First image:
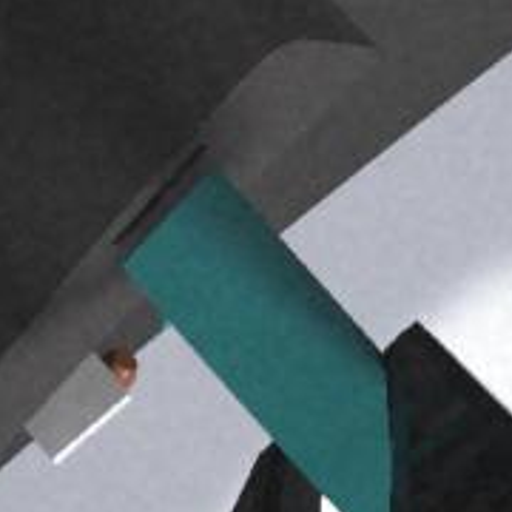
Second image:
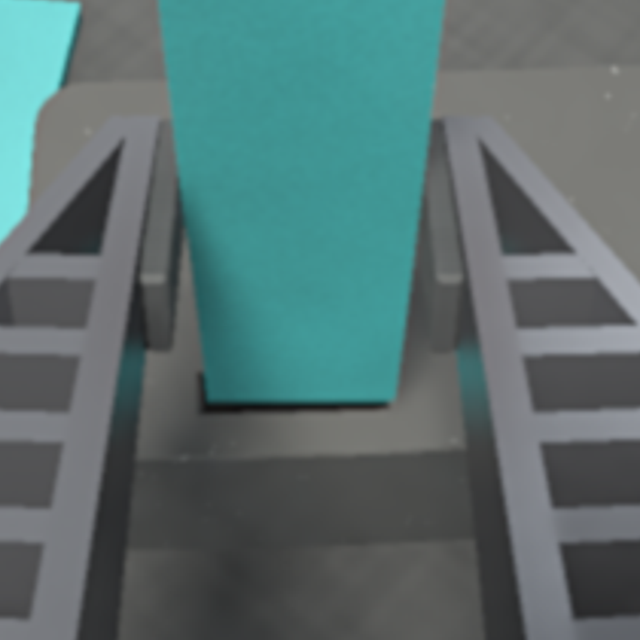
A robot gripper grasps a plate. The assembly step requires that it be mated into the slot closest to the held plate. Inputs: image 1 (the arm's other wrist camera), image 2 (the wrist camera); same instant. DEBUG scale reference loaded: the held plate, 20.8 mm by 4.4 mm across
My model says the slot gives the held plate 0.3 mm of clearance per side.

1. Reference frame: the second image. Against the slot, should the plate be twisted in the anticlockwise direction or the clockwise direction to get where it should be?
anticlockwise

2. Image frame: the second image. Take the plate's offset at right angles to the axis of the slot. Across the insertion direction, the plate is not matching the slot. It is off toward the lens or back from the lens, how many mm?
Toward the lens, 0.8 mm.

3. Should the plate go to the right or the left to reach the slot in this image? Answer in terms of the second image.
The left

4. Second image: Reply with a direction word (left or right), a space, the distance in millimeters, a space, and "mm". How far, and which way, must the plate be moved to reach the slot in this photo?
left 1.0 mm

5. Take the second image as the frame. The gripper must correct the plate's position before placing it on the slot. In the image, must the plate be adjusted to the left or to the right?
To the left
